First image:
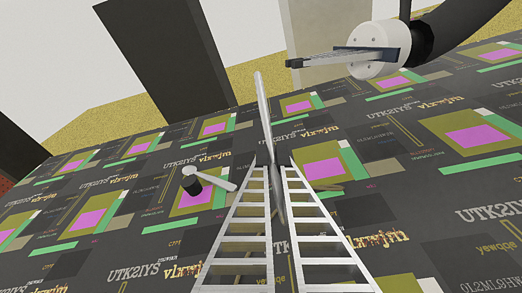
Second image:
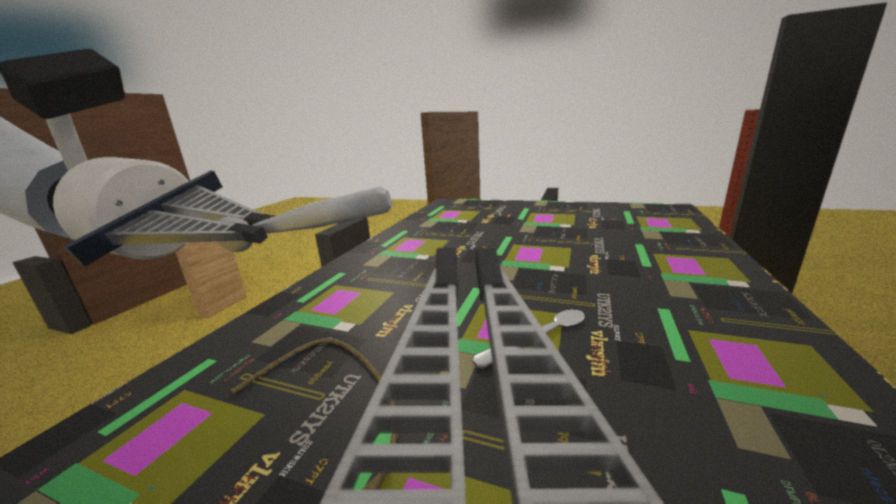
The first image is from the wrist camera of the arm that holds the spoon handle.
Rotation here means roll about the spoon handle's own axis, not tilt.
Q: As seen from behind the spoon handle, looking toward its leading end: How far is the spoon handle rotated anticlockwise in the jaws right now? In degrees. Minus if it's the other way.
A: 16
